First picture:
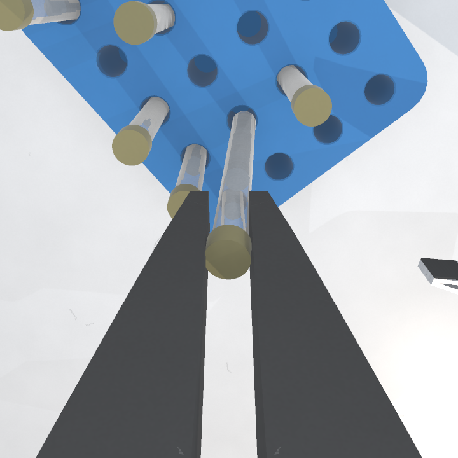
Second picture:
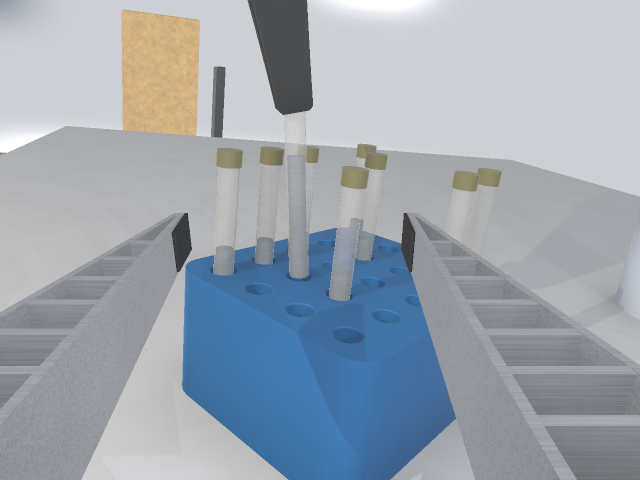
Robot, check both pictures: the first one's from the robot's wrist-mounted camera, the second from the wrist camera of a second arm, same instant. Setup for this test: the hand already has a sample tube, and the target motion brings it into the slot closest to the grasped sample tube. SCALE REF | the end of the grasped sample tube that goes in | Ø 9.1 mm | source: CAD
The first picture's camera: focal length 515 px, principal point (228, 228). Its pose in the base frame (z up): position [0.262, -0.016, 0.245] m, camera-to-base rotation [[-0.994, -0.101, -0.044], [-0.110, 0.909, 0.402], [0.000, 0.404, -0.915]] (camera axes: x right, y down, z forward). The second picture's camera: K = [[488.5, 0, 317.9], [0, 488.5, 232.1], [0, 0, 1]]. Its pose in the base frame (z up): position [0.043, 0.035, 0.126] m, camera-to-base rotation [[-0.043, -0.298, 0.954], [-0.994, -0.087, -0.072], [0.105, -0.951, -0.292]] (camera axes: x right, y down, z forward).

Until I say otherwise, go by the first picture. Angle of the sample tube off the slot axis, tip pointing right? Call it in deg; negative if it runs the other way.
4

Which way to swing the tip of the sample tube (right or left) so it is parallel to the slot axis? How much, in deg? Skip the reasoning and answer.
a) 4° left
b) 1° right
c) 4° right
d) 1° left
a

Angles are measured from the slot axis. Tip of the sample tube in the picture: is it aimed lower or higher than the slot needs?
higher

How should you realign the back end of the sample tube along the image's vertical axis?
Tilt it up

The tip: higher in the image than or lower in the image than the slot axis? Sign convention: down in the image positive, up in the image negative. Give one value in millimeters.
0.1

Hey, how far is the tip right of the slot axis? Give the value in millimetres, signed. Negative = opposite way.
0.9
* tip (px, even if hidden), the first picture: (244, 121)
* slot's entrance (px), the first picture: (241, 120)
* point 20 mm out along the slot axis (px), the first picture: (243, 132)
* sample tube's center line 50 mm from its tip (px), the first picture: (237, 173)
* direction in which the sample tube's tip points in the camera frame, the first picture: [0.07, -0.50, 0.86]
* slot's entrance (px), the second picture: (299, 276)
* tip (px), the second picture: (299, 275)
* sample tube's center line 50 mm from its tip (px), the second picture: (296, 166)
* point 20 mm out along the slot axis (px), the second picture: (303, 235)
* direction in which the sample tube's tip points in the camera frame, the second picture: [0.02, 0.97, 0.25]
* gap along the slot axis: 0.7 mm
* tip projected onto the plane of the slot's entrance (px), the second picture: (299, 276)
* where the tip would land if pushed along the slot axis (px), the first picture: (244, 121)
